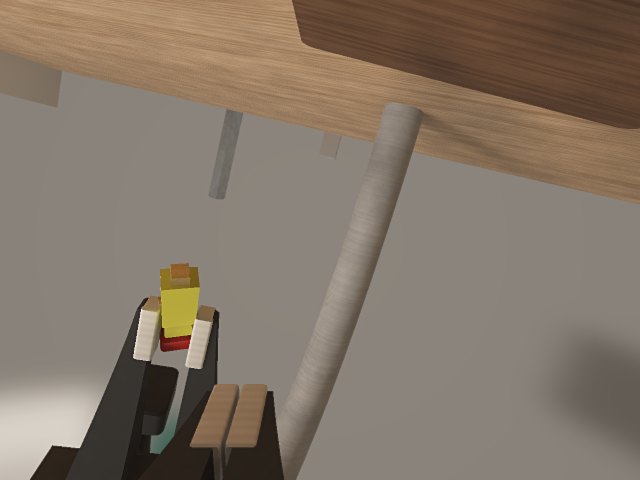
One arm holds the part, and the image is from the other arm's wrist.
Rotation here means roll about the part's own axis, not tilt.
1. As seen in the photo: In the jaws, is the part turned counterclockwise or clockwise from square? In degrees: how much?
counterclockwise, 18.6°
